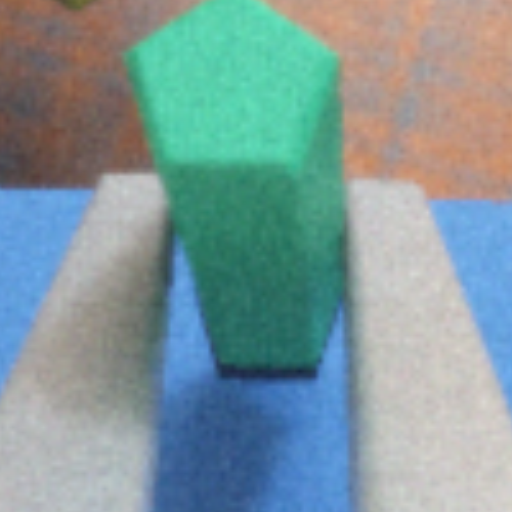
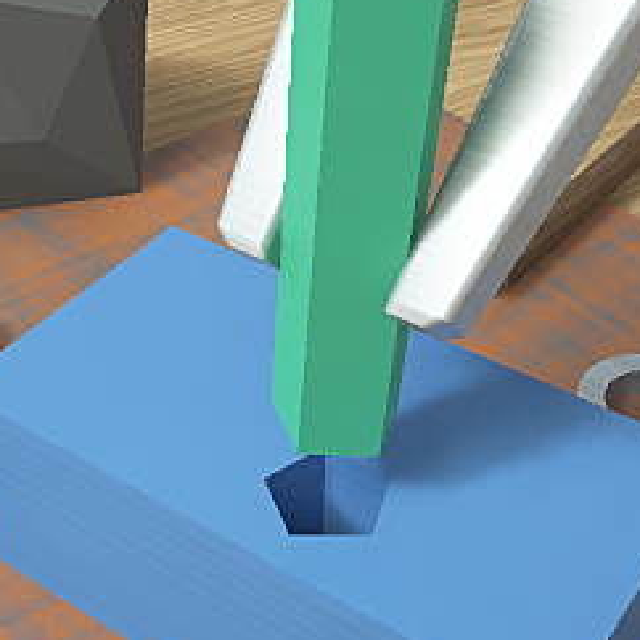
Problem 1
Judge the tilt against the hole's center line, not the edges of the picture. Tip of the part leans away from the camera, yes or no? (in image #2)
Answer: Yes

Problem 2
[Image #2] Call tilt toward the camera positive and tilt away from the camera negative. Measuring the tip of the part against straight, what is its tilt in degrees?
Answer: -2°

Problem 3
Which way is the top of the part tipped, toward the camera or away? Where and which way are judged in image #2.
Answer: toward

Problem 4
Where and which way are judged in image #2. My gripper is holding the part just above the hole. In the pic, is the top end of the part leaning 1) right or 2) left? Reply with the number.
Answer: 1

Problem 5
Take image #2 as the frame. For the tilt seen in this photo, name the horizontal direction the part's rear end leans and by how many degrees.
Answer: Right, 3°

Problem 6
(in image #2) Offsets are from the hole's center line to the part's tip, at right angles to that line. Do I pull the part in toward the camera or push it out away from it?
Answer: Pull it in toward the camera, 1.1 mm.

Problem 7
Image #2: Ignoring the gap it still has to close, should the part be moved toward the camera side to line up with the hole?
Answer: Yes

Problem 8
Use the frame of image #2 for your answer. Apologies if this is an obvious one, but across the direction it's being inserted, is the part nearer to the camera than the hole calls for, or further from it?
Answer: further
